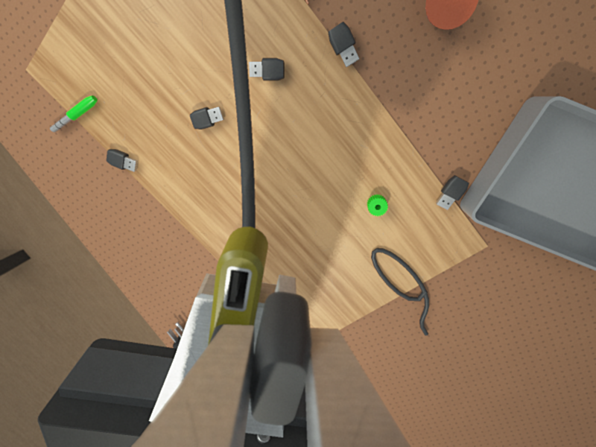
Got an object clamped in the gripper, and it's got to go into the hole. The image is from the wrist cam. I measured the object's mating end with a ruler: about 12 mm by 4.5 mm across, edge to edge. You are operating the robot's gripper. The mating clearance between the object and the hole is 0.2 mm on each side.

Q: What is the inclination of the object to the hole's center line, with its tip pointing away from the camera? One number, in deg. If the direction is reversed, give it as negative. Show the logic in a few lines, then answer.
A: If it were straight, the object would be seen about 37° from end-on
It's seen about 34° from end-on
Its rear end leans 37 - 34 = 3° toward the camera, so its tip points away from the camera
So: 3
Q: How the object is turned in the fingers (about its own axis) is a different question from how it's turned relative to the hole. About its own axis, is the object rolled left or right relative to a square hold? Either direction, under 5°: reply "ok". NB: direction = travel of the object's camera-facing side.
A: right
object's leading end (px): (282, 294)
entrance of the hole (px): (237, 289)
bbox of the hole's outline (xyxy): [225, 268, 249, 309]
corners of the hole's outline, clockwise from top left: (230, 268), (249, 271), (243, 309), (225, 306)
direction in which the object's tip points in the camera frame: [-0.02, -0.33, 0.94]
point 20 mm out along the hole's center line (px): (219, 347)
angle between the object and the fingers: 0°
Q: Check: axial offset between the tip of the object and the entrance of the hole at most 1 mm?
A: yes
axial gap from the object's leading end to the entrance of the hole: 0.5 mm
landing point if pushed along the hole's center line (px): (282, 293)
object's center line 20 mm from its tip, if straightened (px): (279, 354)
